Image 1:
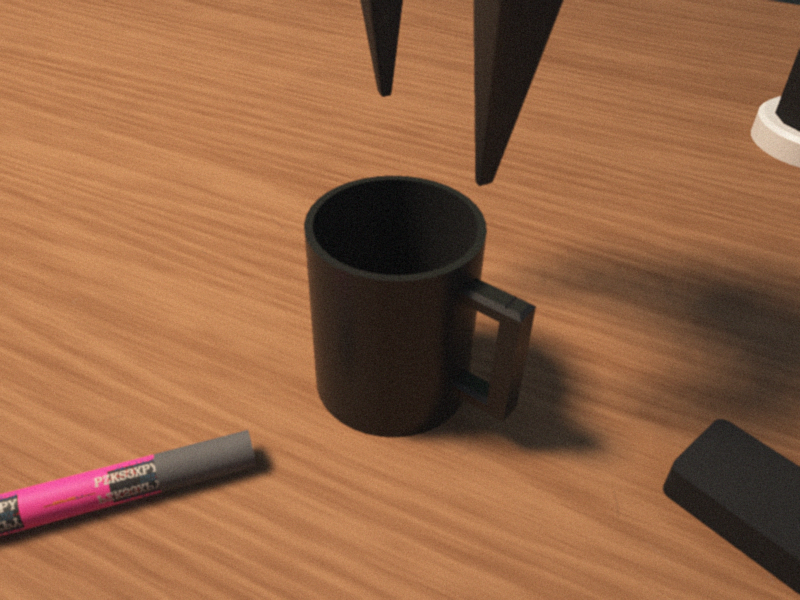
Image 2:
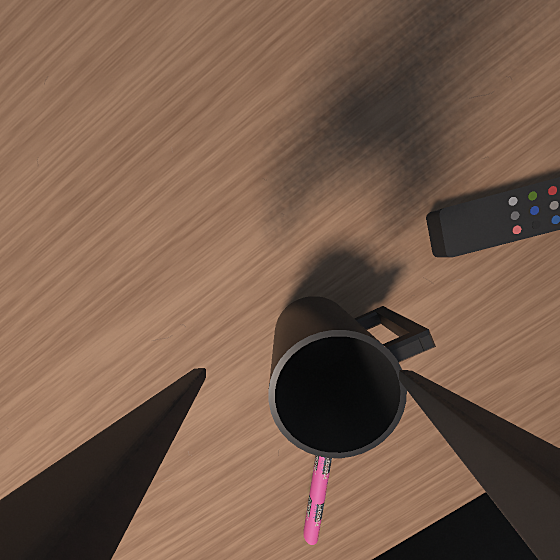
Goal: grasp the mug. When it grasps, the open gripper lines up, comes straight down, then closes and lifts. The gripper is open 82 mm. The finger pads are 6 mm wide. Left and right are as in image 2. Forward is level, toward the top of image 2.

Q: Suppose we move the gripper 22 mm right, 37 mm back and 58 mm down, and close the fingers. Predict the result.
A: It's held firmly, and lifts cleanly.
